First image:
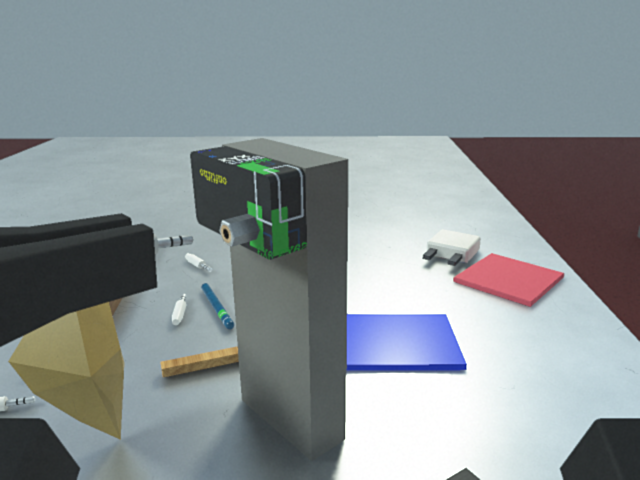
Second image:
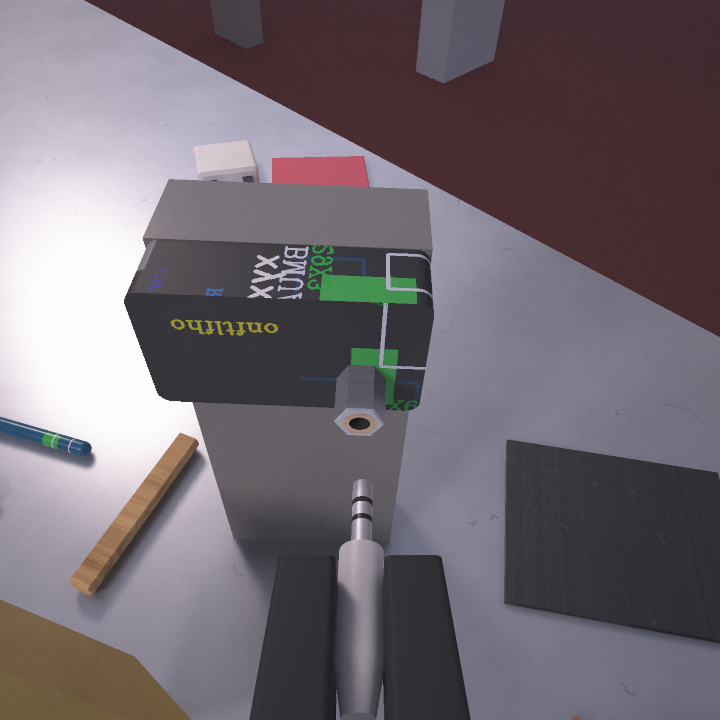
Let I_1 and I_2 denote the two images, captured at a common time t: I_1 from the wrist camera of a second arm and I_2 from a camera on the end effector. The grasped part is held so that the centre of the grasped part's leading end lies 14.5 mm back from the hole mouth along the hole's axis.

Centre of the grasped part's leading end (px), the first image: (191, 239)
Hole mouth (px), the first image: (226, 233)
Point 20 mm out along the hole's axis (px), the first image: (176, 247)
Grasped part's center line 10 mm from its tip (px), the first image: (165, 242)
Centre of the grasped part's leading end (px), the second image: (362, 483)
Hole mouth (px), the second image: (359, 423)
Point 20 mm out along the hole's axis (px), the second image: (356, 516)
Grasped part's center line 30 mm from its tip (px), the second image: (359, 652)
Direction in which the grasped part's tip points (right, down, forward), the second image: [0.02, -0.64, 0.77]
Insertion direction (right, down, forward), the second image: [0.03, -0.75, 0.66]
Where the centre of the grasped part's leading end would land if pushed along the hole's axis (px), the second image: (364, 418)
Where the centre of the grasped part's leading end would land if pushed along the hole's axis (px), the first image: (227, 229)

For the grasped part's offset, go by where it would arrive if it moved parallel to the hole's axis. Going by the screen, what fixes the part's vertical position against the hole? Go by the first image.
Bring it lower

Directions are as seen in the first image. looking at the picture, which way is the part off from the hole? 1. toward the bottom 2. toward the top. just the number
2

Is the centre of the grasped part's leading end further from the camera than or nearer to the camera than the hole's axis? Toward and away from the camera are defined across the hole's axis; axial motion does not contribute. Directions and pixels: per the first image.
Nearer

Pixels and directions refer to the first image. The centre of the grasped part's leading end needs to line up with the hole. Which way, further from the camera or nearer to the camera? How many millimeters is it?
Further, 1.7 mm

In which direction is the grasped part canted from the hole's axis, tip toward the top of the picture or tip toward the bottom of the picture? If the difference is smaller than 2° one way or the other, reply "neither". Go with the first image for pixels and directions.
Down

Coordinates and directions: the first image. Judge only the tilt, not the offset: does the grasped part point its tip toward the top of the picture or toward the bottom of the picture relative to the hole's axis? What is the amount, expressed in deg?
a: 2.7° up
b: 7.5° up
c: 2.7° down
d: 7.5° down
d

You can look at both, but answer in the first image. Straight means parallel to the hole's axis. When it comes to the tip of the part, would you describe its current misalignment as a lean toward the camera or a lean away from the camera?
Away
